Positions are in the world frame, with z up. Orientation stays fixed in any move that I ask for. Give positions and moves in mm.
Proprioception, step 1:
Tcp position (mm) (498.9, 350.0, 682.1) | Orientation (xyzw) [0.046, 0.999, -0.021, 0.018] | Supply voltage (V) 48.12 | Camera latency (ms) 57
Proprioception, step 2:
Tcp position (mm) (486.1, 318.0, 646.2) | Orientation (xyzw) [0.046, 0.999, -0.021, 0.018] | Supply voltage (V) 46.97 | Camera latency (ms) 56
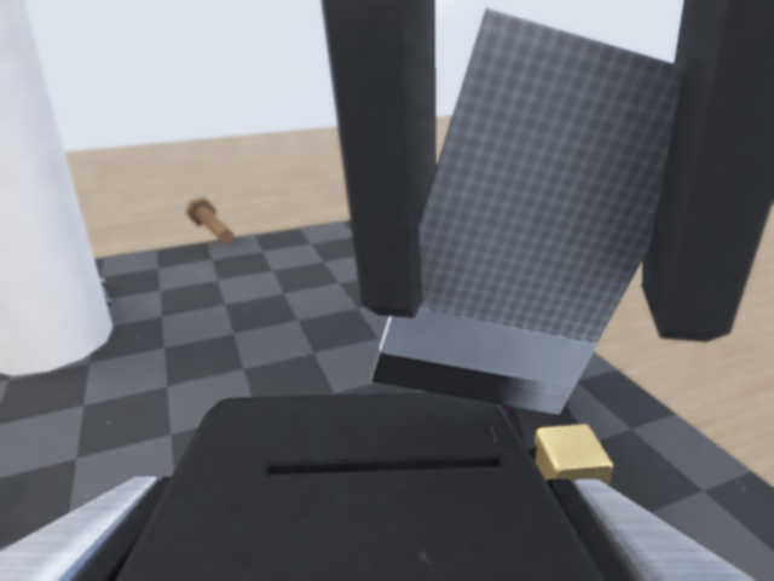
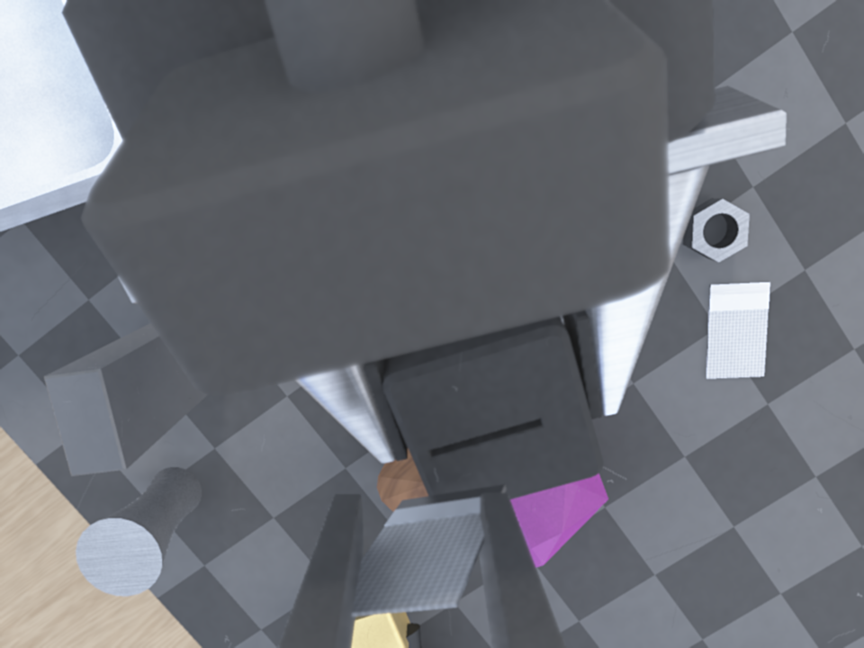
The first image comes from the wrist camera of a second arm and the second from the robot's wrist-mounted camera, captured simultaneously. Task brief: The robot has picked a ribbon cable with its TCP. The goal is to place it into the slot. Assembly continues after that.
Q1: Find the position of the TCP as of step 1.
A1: (498.9, 350.0, 682.1)
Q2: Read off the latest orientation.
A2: [0.046, 0.999, -0.021, 0.018]
